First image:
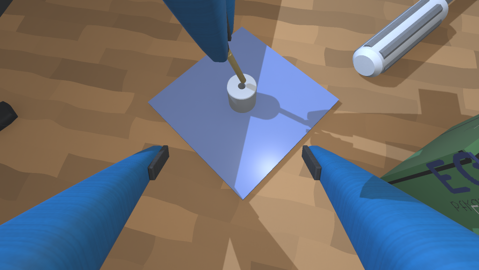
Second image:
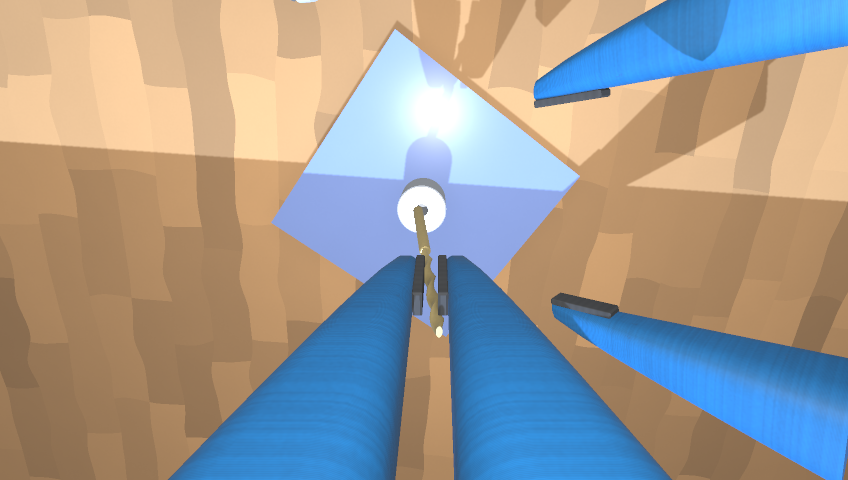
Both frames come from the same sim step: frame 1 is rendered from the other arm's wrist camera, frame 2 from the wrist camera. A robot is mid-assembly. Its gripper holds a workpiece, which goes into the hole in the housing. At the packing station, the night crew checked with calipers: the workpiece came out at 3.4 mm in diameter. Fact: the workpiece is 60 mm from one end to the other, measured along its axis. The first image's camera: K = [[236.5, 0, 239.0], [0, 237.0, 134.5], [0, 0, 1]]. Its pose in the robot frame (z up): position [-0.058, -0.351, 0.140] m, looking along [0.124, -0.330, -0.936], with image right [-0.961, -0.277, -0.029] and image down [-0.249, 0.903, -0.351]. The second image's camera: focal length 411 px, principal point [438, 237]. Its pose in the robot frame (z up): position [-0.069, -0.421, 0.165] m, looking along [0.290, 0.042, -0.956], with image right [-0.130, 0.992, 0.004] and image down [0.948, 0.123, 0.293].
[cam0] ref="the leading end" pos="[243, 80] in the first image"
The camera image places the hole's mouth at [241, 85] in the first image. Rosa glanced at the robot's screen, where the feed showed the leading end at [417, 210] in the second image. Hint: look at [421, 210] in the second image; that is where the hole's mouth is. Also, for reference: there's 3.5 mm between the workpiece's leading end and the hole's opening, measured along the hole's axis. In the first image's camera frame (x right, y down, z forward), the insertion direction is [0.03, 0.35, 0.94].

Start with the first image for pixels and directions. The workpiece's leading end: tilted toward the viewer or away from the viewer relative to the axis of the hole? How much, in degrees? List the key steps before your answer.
Leading end at [243, 80]
20 mm back along its center line: [232, 61]
If it were straight, that would be at [242, 57]
The difference has a component of 2.5 px toward the viewer
At about 1.68 px/mm, that's 2.5 / 1.68 = 1.5 mm
Its tail end leans asin(1.5 / 20) = 4° that way, so its leading end points away from the viewer
Answer: 4 degrees away
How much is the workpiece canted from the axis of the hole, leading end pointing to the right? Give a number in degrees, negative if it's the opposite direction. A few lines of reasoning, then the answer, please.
Leading end at [243, 80]
20 mm back along its center line: [232, 61]
If it were straight, that would be at [242, 57]
The difference has a component of 10.3 px to the left
At about 2.04 px/mm, that's 10.3 / 2.04 = 5.0 mm
Its tail end leans asin(5.0 / 20) = 14° that way, so its leading end points to the right
Answer: 14
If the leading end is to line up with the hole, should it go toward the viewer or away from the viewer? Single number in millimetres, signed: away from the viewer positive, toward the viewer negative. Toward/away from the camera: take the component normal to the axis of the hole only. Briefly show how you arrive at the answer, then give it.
The first image: leading end at [243, 80], hole at [241, 85]
The second image: leading end at [417, 210], hole at [421, 210]
Let g be the gap along the axis, d the offset away from the first image's camera, and s the offset to the right in the first image
s ≈ 1.1 mm
In the first image it looks 2.7 mm out along the axis: 0.53 g + 0.85 d - 0.01 s = 2.7
In the second image it looks -1.3 mm across the axis (right is positive): -0.94 d - 0.33 s = -1.3
Solving: g = 3.5 mm, d = 1.0 mm
Answer: -1.0
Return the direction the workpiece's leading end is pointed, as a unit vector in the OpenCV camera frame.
[0.28, 0.26, 0.92]
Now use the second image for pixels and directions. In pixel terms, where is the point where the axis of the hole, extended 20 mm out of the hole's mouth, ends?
[419, 224]
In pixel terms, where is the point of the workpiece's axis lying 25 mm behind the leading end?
[424, 248]
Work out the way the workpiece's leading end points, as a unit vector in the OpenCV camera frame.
[-0.12, -0.51, 0.85]
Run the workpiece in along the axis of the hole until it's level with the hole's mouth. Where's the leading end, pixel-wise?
[418, 207]
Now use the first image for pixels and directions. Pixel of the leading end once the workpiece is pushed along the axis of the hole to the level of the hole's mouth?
[243, 84]
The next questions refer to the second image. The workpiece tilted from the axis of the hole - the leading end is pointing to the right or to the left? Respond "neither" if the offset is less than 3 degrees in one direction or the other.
left
